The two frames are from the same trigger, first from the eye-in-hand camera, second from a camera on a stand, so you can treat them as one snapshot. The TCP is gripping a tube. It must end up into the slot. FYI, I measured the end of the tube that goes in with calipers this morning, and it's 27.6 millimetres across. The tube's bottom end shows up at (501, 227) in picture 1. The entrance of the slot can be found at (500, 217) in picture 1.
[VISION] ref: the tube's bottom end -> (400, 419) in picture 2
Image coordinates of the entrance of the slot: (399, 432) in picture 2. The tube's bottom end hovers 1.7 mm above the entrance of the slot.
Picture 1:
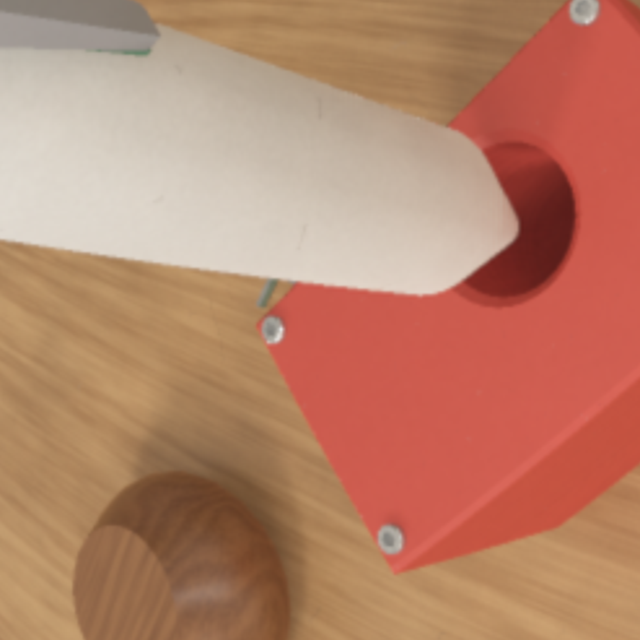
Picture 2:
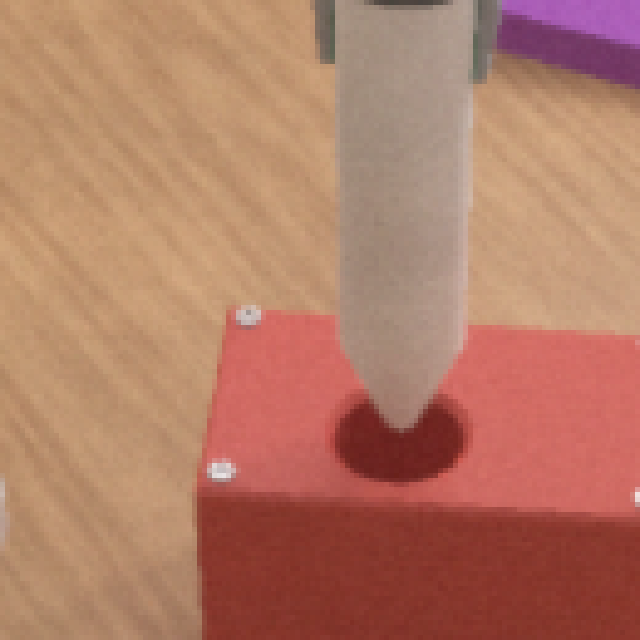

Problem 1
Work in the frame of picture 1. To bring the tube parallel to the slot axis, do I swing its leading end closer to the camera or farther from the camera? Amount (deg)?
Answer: 0°
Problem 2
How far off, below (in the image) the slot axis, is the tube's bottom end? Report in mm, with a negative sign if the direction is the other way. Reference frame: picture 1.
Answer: 2
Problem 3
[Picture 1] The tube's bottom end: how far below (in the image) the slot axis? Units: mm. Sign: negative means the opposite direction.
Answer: 2
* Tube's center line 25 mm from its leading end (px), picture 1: (423, 209)
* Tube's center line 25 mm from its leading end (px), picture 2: (401, 334)
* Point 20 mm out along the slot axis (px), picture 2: (399, 364)
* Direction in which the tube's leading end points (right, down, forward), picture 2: [-0.06, 0.68, 0.73]
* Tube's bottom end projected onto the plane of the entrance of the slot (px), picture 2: (400, 424)
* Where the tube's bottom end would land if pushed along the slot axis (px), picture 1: (506, 228)
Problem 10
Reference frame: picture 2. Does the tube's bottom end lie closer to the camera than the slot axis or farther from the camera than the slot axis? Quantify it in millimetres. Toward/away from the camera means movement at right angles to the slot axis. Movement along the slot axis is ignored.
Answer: 2 mm farther
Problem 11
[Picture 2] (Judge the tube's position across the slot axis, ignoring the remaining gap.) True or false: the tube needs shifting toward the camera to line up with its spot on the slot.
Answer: True
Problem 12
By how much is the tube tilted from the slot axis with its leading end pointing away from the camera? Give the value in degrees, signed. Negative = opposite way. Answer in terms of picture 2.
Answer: 0
